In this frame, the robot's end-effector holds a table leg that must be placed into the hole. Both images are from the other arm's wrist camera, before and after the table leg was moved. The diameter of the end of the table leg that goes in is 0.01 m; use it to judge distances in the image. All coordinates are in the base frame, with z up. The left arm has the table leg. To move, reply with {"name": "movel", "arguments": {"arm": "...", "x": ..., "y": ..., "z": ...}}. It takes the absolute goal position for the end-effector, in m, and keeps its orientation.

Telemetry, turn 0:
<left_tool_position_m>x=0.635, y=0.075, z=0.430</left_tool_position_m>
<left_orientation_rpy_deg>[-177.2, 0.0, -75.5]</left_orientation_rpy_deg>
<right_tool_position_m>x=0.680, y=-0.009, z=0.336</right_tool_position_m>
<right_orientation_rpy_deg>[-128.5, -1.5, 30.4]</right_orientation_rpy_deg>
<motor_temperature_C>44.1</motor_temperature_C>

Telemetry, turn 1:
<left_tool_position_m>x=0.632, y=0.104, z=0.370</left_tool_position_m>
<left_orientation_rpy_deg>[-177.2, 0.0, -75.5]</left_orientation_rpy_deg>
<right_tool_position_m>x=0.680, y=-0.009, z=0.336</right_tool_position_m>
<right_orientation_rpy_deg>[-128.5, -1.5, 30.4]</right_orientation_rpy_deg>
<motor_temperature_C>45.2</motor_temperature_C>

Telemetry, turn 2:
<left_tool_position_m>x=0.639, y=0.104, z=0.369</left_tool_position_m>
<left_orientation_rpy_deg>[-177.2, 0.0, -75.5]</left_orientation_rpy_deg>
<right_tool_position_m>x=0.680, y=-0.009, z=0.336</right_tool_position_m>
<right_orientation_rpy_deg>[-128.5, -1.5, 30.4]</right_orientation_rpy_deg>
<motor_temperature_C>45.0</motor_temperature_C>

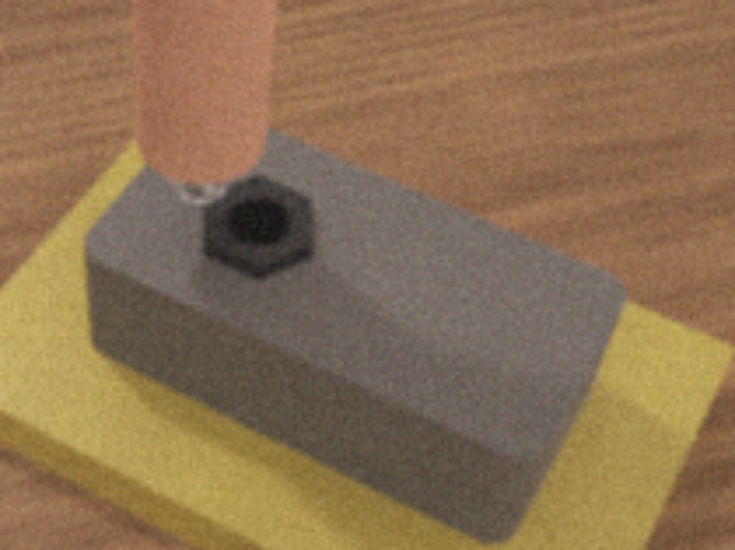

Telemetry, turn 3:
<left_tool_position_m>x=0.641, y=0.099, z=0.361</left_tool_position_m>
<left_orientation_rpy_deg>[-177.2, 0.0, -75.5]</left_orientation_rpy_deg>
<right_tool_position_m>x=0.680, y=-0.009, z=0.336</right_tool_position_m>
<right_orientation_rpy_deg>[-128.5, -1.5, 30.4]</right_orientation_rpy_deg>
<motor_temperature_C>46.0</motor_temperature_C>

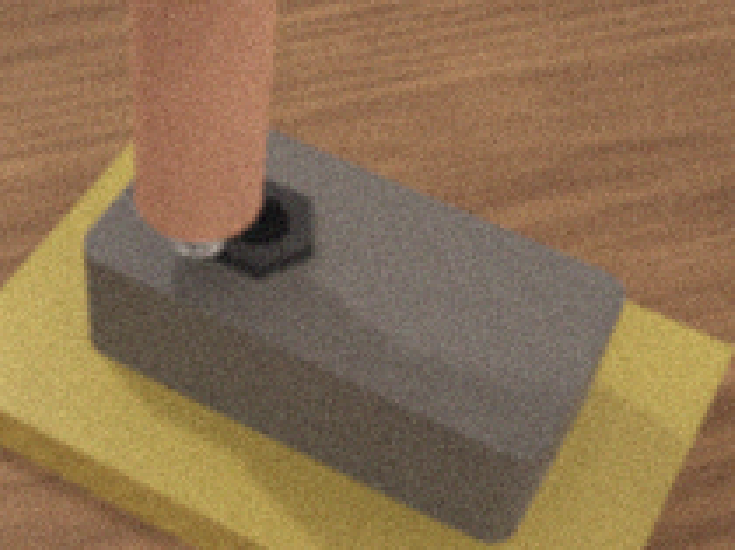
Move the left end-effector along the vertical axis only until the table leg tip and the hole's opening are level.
{"name": "movel", "arguments": {"arm": "left", "x": 0.641, "y": 0.099, "z": 0.361}}
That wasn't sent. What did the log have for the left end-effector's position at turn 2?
x=0.639, y=0.104, z=0.369
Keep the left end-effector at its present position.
{"name": "movel", "arguments": {"arm": "left", "x": 0.641, "y": 0.099, "z": 0.361}}
